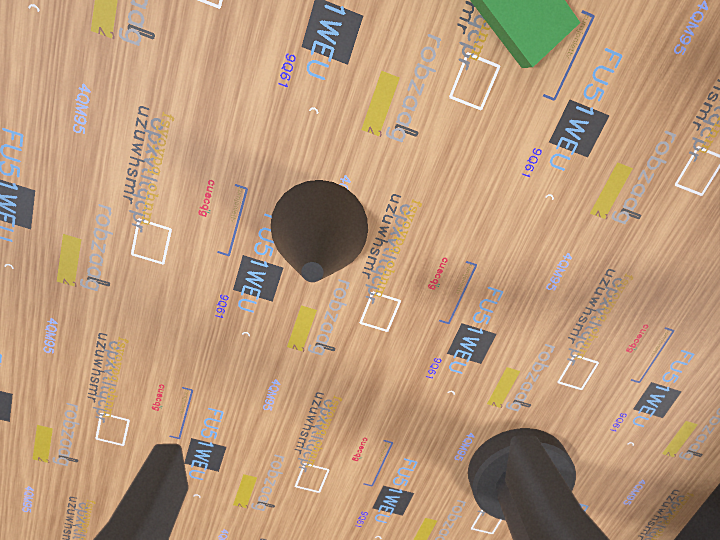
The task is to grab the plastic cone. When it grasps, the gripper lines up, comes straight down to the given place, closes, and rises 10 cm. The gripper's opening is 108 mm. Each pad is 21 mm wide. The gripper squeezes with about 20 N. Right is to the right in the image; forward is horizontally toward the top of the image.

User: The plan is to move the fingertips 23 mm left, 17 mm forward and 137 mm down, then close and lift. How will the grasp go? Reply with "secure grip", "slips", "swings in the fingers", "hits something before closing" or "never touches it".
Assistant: secure grip

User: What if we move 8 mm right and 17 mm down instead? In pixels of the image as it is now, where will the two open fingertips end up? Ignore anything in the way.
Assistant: (220, 432) and (513, 425)

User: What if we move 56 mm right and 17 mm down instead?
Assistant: (352, 429) and (639, 422)

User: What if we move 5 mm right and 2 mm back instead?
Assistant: (201, 473) and (521, 465)

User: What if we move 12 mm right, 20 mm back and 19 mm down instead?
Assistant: (239, 470) and (516, 463)

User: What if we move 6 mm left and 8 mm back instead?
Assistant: (171, 486) and (489, 478)

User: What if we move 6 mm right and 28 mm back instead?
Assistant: (213, 528) and (515, 519)

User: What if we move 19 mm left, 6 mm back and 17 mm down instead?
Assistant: (148, 448) and (440, 441)
